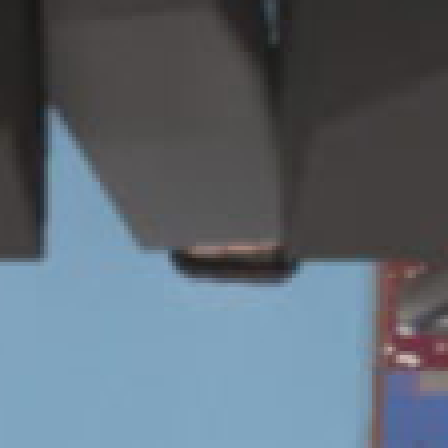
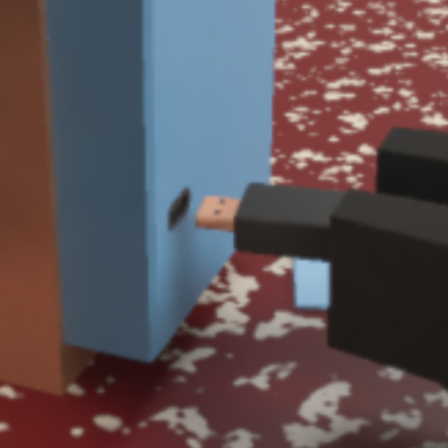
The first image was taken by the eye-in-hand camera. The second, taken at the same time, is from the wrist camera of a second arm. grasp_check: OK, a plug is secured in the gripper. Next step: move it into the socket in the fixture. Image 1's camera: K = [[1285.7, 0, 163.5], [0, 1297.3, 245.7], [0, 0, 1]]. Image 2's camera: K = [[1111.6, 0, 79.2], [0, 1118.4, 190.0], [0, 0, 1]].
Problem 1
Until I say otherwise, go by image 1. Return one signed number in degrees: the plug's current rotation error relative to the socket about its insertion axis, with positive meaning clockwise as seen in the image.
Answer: -5

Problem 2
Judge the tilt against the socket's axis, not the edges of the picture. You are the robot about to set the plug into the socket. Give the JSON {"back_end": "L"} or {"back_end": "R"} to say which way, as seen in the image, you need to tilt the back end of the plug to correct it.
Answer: {"back_end": "R"}

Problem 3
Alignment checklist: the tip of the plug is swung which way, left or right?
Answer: right

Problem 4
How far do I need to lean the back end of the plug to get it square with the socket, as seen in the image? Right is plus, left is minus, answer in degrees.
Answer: 6°
